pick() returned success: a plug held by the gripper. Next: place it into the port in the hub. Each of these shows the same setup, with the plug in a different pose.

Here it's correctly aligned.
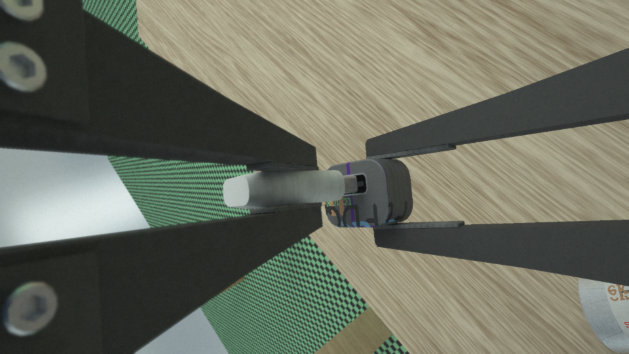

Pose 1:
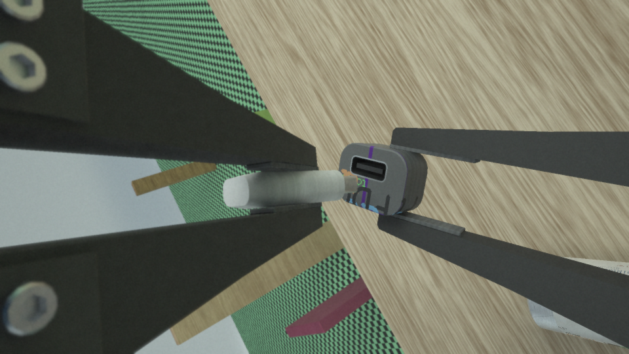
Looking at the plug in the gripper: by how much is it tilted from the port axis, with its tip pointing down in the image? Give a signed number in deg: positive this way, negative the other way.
2
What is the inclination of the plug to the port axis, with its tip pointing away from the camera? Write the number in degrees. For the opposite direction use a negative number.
-3
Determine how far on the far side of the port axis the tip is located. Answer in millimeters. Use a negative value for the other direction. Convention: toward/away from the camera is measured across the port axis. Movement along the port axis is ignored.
4.0
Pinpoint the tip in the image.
[341, 185]
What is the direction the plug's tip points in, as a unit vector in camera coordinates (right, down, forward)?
[0.74, -0.03, 0.68]

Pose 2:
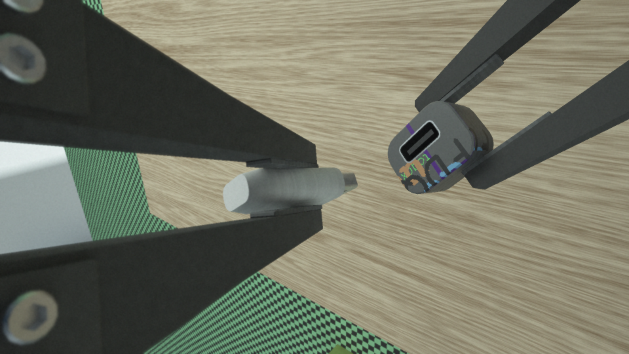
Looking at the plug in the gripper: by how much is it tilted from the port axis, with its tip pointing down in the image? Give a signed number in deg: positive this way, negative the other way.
0
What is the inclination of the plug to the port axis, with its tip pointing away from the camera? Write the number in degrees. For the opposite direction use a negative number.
0
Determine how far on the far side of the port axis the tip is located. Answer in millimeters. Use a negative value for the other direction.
21.3
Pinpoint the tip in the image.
[341, 186]
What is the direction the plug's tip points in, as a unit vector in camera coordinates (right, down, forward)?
[0.74, -0.03, 0.67]

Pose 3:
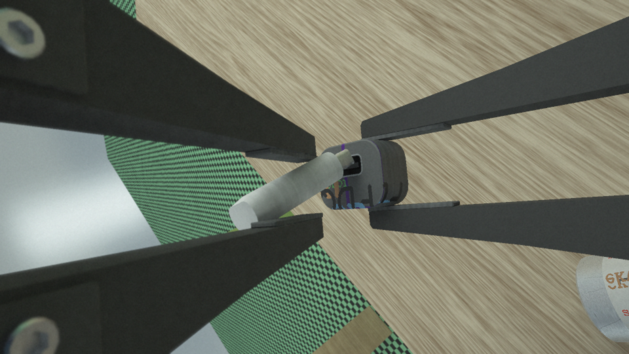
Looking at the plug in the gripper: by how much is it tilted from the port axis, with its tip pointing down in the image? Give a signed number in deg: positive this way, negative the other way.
-21
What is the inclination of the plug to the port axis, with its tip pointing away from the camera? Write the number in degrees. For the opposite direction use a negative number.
2
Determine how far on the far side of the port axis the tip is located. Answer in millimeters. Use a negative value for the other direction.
0.2
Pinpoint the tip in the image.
[337, 162]
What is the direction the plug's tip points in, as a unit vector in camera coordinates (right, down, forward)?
[0.66, -0.39, 0.64]

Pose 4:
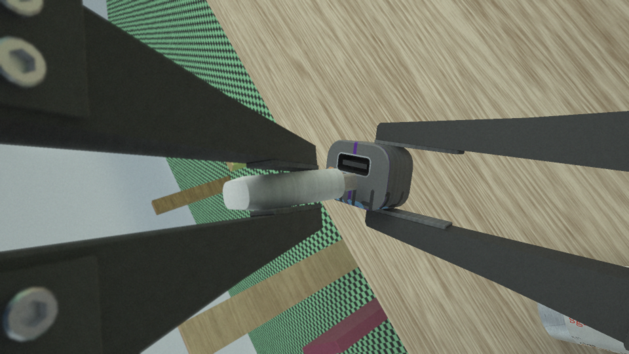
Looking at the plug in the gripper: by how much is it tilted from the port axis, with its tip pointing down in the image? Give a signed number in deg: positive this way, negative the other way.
-3
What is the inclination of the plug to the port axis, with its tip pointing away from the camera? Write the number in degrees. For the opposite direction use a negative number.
0
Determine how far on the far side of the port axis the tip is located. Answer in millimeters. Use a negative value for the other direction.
-0.9
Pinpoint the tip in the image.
[341, 182]
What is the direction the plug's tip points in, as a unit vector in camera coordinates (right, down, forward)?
[0.74, -0.08, 0.67]
